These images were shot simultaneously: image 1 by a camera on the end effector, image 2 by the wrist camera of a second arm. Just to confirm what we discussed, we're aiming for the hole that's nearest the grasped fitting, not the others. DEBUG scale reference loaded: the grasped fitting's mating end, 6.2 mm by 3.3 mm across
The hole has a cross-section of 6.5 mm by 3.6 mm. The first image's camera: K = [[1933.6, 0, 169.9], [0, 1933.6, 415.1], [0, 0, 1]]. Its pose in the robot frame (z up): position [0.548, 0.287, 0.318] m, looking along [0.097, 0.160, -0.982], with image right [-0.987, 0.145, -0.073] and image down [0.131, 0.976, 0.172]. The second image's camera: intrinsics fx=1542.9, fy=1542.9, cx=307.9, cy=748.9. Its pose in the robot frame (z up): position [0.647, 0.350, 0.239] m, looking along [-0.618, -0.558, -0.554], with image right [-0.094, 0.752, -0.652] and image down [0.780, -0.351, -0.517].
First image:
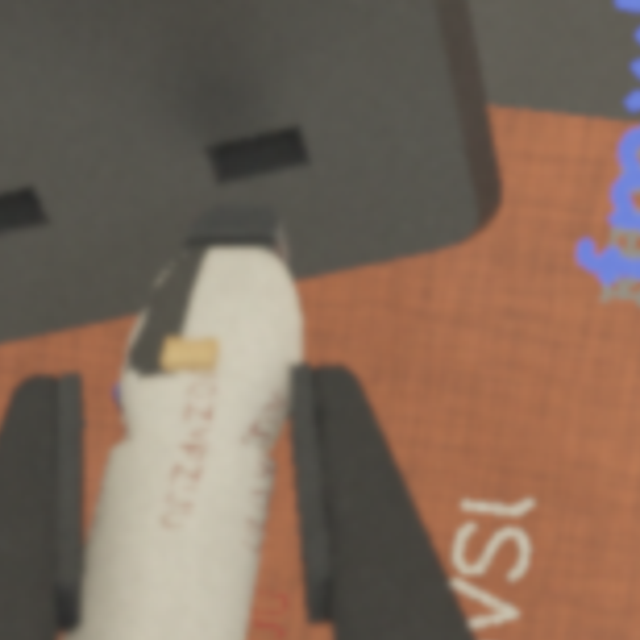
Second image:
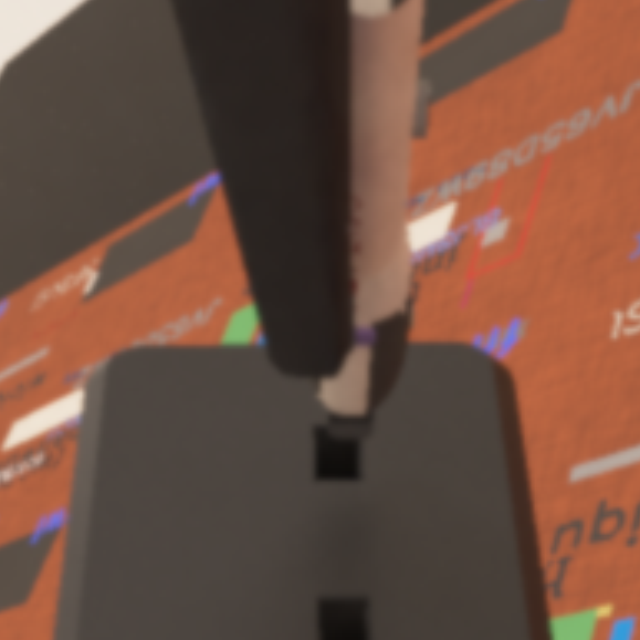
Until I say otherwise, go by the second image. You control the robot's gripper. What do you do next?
Swing the grasped fitting's tail end 13° away from the viewer, pivoting on its tip. Roll it 2° anticlockwise, as seen from its tail end. Shift the grasped fitting 1 mm to the left and 1 mm away from the viewer. Then guide it straight in.
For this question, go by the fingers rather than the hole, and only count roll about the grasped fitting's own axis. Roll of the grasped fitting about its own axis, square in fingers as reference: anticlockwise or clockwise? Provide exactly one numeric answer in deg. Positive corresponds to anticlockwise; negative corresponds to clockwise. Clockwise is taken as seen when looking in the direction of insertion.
12
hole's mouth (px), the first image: [258, 156]
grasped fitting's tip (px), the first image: [244, 217]
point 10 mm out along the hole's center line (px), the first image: [268, 258]
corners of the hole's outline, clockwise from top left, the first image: [206, 148], [298, 127], [309, 164], [219, 184]
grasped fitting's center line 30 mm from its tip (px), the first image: [164, 586]
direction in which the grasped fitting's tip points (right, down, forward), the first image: [0.18, -0.79, 0.58]
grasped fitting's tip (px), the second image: [350, 417]
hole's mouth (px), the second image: [337, 451]
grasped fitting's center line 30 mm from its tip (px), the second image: [364, 99]
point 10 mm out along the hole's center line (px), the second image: [339, 347]
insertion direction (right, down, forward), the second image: [0.01, 0.62, 0.78]
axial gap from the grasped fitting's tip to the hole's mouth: 5 mm
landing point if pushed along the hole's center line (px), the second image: [349, 464]
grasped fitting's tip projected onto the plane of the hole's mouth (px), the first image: [239, 169]
